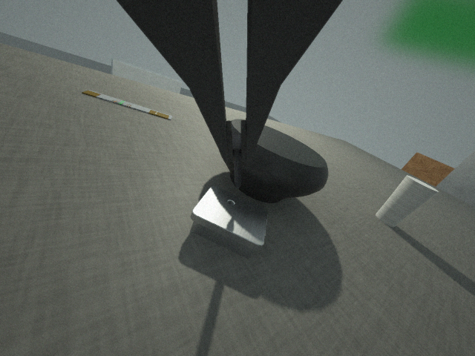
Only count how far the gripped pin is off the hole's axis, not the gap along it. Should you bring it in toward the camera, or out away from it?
In toward the camera
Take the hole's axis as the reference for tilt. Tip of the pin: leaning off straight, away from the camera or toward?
Away
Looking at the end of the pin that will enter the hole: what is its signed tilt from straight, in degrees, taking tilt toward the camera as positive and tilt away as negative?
-32°
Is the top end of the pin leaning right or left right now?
Left
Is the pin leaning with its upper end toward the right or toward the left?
Its upper end is leaning toward the left.
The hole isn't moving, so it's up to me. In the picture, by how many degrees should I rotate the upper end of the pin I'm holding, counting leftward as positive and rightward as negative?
-13°
